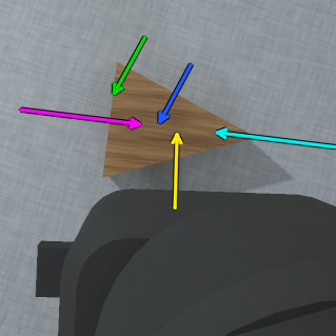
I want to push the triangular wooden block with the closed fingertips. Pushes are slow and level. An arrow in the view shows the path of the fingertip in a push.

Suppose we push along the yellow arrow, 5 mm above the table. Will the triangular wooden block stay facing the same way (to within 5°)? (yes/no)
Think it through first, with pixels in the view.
The push goes from [174, 208] to [177, 134].
In the view, it goes mostly up.
The center of mass is at [157, 125].
The push's line passes right of the center of mass.
Pushing up, right of the center of mass, turns it counterclockwise.
Answer: no
